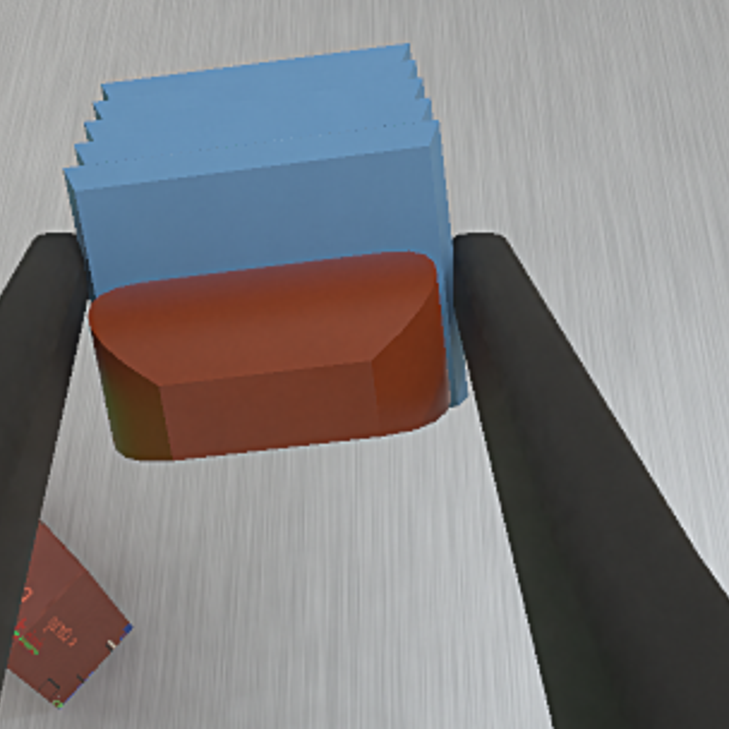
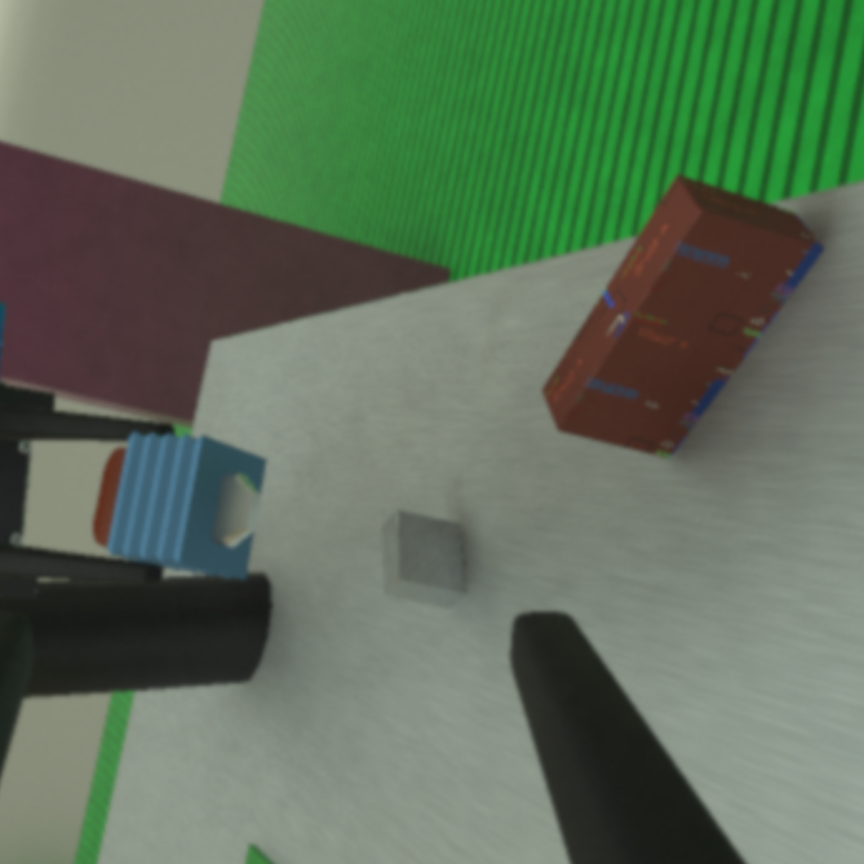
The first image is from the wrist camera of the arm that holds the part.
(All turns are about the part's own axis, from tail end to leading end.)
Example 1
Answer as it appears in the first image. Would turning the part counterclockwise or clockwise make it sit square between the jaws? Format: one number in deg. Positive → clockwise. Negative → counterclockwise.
8
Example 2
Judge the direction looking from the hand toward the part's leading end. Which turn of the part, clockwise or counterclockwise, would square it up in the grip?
clockwise
